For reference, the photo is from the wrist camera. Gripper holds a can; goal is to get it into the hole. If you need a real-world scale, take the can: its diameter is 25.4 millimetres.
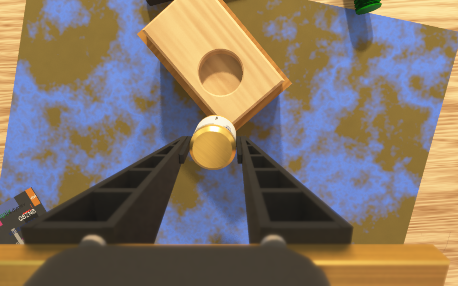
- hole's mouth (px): [220, 72]
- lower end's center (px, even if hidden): [216, 133]
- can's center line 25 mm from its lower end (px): [212, 147]
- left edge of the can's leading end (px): [199, 133]
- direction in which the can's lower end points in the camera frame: [0.03, -0.34, 0.94]

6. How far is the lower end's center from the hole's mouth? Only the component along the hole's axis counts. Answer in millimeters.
Unclear from nearly end-on: about 0 to 14 mm. A side view would settle it.
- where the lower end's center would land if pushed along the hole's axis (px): [217, 133]

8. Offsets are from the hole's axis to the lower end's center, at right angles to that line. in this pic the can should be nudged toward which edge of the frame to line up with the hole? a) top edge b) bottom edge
a

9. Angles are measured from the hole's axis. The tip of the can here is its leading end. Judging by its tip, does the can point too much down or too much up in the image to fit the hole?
up

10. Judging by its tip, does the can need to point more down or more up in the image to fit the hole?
down
